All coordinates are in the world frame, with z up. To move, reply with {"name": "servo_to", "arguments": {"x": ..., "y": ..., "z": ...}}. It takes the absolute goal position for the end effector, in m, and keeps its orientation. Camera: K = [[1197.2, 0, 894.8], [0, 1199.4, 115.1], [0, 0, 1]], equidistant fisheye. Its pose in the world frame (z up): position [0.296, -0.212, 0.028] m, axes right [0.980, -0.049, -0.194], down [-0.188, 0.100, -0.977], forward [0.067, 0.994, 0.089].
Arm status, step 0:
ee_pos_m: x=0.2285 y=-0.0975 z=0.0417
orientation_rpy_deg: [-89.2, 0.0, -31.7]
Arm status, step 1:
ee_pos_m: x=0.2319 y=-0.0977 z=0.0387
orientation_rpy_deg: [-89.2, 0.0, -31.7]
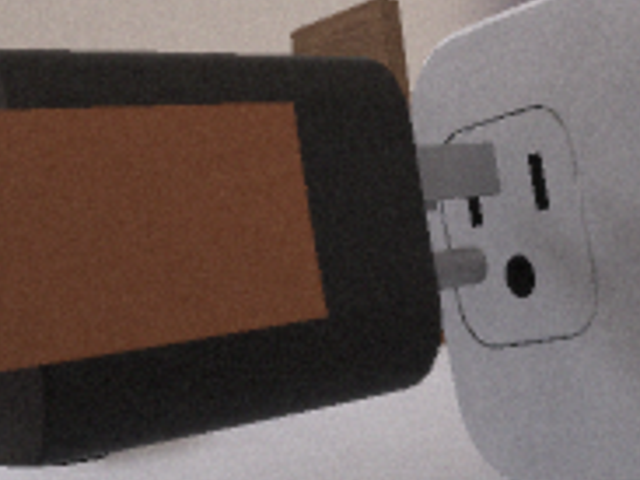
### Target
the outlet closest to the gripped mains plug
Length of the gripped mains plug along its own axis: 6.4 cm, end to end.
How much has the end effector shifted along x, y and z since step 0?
x=0.0034 y=-0.0002 z=-0.0030

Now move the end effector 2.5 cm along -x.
{"name": "servo_to", "arguments": {"x": 0.2069, "y": -0.0977, "z": 0.0387}}

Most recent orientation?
[-89.2, 0.0, -31.7]
